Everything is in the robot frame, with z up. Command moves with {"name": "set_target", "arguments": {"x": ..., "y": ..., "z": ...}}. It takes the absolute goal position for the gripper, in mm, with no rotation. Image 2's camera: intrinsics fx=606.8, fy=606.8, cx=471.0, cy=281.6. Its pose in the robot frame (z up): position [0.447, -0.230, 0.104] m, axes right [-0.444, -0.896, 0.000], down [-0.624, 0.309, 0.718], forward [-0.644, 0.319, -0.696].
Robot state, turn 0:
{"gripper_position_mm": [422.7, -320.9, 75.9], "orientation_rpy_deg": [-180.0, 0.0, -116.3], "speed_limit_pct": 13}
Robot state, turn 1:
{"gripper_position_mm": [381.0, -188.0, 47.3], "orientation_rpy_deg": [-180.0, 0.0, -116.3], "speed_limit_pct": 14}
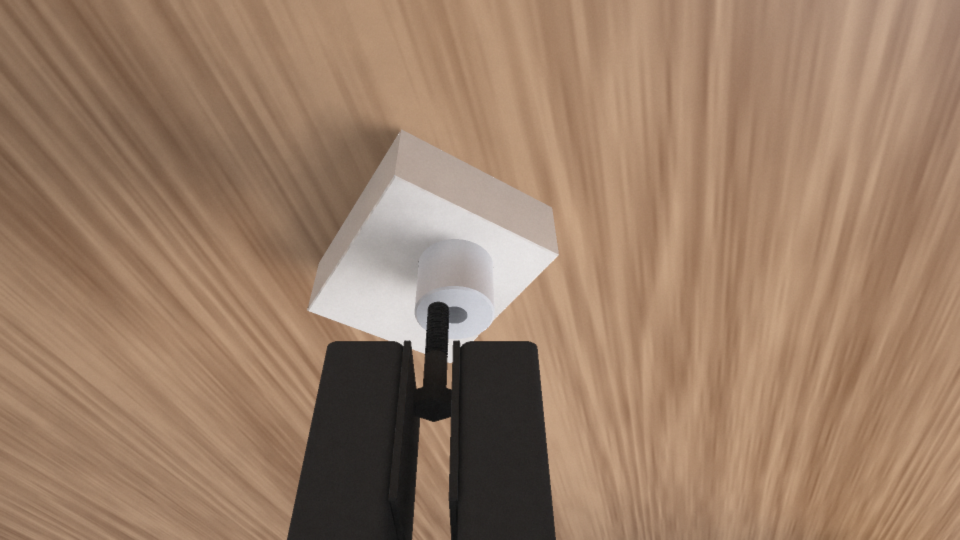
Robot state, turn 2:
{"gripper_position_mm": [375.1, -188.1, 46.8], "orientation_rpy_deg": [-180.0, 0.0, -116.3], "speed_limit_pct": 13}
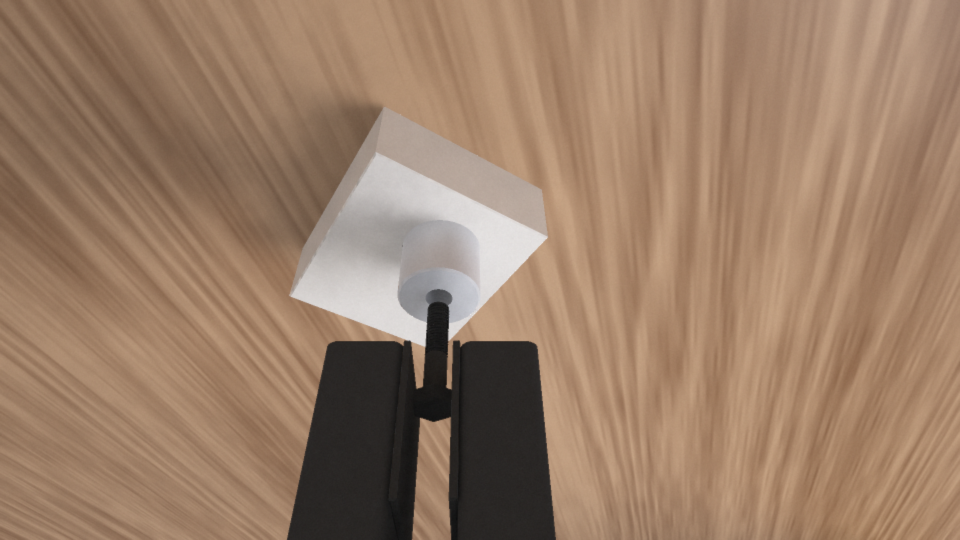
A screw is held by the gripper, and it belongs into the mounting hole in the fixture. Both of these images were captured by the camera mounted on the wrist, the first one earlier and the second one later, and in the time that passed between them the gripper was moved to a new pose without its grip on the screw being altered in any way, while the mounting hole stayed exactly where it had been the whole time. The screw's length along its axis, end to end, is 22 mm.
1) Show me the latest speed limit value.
13%
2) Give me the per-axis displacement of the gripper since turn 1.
[-5.9, -0.1, -0.5]
